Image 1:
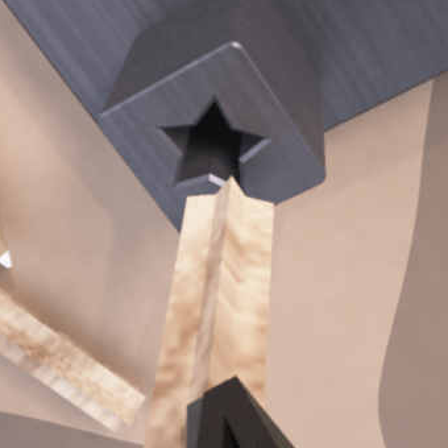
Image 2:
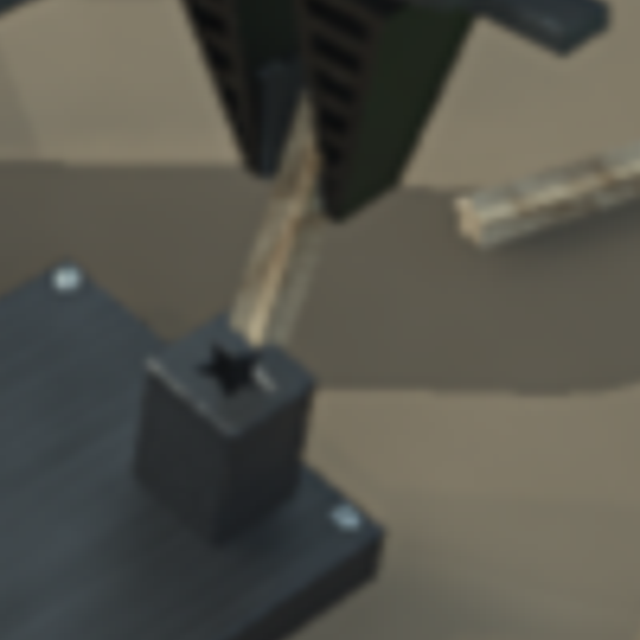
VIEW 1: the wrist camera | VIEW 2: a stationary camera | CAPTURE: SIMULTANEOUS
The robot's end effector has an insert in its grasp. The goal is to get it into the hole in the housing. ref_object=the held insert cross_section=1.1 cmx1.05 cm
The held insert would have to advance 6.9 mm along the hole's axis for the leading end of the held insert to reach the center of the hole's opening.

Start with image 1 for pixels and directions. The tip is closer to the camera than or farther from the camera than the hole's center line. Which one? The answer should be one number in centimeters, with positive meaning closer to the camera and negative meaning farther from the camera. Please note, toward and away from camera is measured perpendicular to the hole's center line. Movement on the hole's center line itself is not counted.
-0.45
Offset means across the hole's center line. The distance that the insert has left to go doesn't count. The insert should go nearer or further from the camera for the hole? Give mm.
Nearer, 4.5 mm.
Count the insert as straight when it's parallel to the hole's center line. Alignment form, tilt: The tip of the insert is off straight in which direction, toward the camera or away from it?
The tip is off straight by 7° toward the camera.
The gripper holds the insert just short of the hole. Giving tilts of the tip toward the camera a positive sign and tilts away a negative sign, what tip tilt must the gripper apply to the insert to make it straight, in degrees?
-7°
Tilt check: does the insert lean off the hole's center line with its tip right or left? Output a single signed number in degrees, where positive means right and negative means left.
-1
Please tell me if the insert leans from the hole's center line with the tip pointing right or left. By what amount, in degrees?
1° left
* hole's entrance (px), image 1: [211, 150]
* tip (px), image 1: [229, 211]
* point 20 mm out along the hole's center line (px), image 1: [194, 237]
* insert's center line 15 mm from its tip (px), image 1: [220, 296]
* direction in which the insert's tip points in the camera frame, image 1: [0.11, -0.57, 0.81]
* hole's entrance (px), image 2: [232, 368]
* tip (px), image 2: [259, 328]
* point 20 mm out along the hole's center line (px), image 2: [246, 288]
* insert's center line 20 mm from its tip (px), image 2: [286, 247]
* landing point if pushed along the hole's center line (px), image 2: [254, 355]
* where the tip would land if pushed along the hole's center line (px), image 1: [233, 183]
